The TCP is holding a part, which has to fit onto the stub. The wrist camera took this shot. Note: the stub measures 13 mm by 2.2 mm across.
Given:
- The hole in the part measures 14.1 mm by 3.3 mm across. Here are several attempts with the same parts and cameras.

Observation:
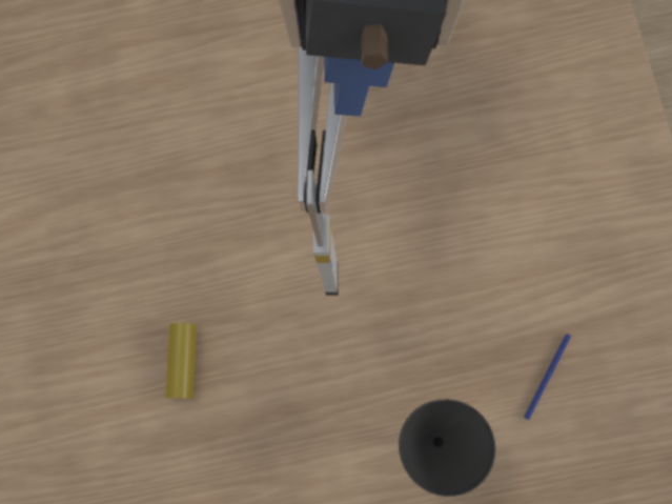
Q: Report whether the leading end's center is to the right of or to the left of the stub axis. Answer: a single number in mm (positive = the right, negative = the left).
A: 15.7

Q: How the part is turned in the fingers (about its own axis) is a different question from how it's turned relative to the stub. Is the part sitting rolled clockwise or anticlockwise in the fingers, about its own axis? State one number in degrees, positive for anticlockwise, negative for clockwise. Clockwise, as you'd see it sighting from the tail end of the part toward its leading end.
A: 0

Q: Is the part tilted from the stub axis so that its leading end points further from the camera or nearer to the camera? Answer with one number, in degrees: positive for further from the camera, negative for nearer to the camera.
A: -3

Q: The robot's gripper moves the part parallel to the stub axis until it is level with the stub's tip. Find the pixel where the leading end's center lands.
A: (354, 184)

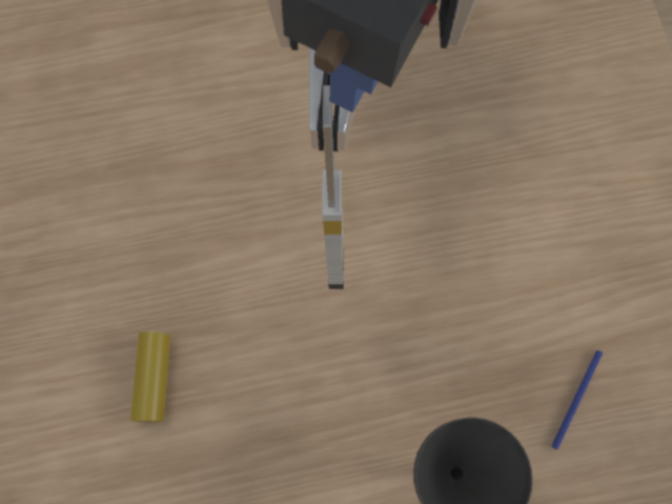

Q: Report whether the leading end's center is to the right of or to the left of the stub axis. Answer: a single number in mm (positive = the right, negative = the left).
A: 7.7

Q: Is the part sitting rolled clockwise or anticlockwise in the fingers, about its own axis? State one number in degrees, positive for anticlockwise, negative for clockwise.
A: -27

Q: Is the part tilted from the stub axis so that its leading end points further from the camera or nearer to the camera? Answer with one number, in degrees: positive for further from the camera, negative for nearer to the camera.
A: 6

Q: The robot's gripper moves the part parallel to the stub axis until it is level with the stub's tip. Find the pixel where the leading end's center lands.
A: (355, 95)

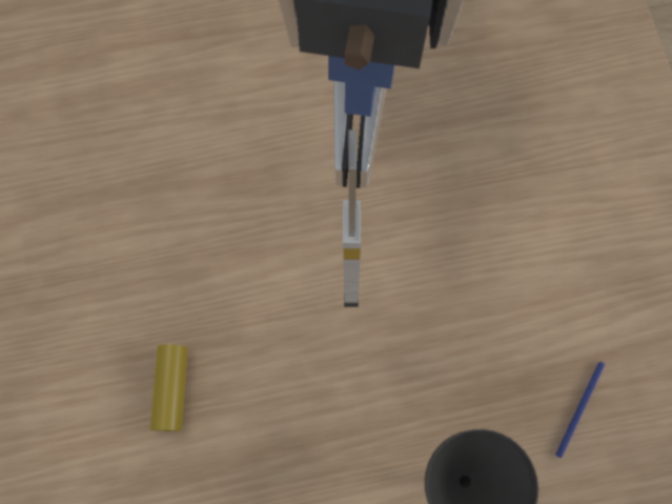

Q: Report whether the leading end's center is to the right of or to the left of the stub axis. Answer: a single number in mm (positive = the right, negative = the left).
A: 2.4

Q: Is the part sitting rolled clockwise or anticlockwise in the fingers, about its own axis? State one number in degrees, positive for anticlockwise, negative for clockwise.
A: -9

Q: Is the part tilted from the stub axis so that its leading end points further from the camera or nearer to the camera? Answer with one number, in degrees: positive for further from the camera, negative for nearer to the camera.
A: 0

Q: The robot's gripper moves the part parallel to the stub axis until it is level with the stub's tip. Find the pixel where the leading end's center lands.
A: (361, 134)

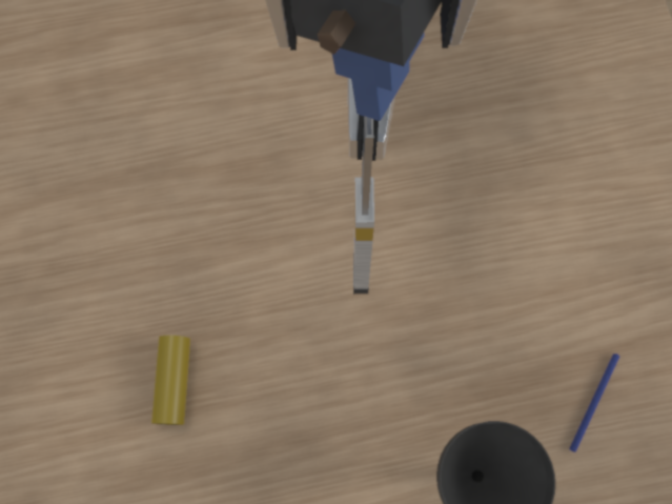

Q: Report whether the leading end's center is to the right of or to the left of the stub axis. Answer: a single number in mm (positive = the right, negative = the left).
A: 3.3

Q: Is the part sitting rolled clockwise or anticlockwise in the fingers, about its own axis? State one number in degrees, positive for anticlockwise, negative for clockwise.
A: -28

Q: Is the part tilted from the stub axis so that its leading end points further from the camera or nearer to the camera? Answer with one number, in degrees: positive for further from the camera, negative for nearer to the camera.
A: -5

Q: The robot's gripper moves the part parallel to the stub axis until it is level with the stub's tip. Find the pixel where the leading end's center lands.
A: (381, 115)

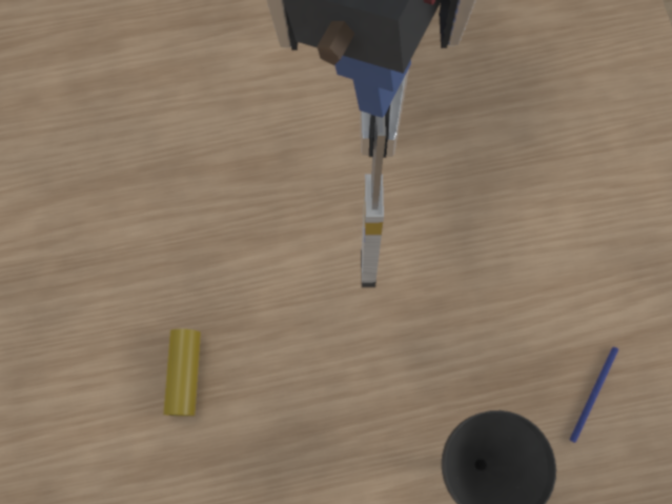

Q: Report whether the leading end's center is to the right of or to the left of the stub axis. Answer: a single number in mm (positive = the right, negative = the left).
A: 0.6

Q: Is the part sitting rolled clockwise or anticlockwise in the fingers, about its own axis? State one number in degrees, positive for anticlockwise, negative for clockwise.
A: -27

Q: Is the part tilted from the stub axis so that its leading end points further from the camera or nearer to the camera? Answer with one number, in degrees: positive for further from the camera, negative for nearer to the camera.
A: 0

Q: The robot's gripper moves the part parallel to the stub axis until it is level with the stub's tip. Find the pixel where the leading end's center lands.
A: (381, 128)

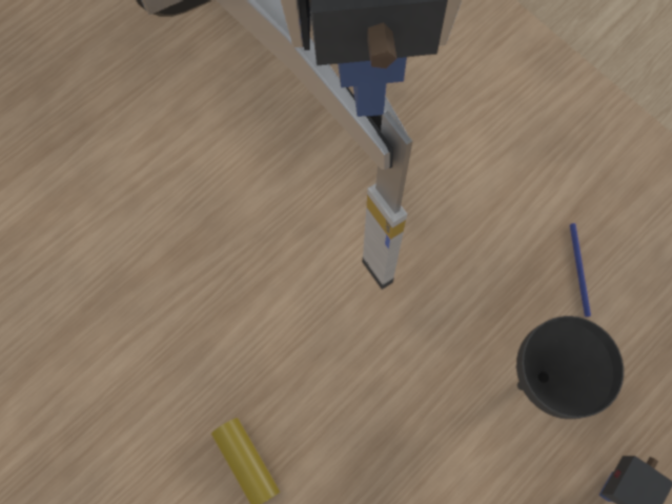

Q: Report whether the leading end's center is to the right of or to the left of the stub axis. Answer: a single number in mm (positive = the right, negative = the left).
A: -9.7

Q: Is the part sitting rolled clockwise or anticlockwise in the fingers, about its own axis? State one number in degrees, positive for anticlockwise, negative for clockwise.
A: 6

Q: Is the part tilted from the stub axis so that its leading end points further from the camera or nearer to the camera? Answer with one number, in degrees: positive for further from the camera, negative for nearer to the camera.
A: 0

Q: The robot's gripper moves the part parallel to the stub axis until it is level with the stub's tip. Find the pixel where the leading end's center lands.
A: (363, 147)

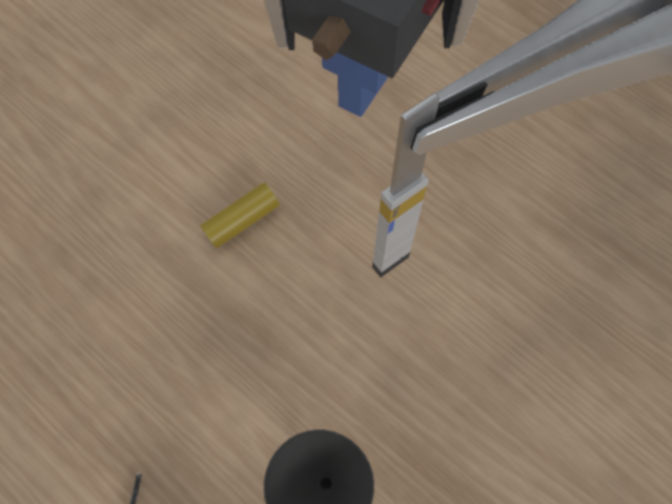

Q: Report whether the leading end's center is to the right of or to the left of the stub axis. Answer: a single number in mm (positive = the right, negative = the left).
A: -15.3

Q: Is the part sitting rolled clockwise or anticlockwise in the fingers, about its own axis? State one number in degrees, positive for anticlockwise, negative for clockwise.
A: -30

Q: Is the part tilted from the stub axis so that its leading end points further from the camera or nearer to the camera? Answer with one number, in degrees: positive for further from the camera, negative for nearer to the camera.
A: 0

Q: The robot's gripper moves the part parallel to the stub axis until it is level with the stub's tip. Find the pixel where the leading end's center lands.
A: (364, 132)
